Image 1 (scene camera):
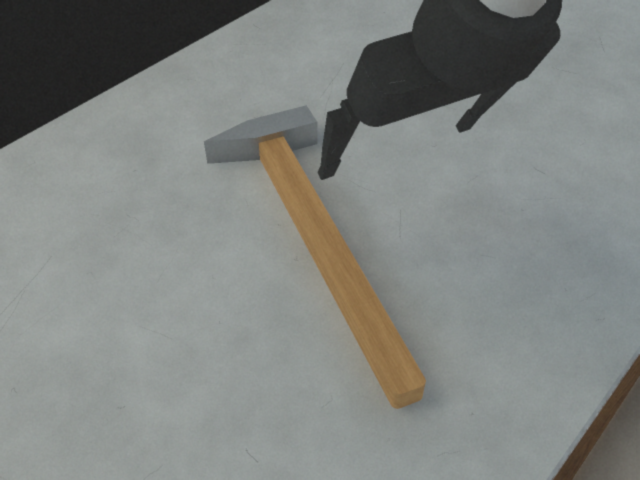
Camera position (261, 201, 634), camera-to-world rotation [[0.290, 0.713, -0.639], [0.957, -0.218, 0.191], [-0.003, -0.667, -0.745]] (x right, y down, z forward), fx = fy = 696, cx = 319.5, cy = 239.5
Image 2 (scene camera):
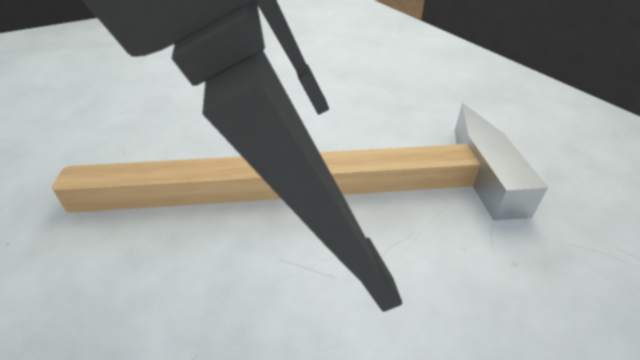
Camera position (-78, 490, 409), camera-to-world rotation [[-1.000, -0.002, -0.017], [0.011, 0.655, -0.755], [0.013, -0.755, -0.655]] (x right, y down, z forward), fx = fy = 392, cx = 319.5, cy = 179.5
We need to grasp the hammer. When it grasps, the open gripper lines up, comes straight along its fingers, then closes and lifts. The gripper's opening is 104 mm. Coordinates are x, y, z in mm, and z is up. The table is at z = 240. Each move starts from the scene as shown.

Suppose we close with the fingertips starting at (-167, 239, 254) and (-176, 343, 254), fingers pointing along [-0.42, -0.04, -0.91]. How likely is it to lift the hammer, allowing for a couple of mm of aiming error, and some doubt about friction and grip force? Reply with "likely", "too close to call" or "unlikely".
likely

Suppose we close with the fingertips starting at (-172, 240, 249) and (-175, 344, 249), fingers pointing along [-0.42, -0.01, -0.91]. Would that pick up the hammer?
Yes

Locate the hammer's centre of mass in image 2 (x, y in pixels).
(459, 165)
